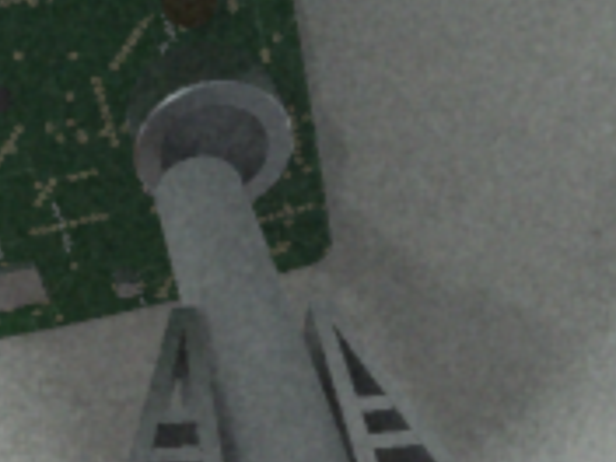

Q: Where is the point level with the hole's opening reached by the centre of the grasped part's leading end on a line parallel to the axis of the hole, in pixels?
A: x=191, y=164

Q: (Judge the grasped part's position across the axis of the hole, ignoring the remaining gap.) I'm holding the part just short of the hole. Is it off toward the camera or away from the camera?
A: It's off away from the camera.

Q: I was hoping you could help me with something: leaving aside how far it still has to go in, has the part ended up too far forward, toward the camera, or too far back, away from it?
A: back

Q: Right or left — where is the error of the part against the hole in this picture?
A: Left

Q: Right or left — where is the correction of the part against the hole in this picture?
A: Right

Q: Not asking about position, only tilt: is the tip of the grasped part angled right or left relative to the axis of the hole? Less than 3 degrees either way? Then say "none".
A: none

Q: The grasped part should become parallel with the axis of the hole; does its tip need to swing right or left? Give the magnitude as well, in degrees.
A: 2 degrees right

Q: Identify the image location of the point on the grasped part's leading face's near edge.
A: x=188, y=158

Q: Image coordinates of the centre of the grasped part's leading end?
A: x=198, y=192

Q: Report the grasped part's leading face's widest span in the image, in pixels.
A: 88

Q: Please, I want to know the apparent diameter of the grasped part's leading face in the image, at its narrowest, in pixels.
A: 68

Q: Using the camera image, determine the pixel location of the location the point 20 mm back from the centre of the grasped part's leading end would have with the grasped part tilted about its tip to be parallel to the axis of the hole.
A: x=224, y=292

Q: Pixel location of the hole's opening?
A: x=214, y=151
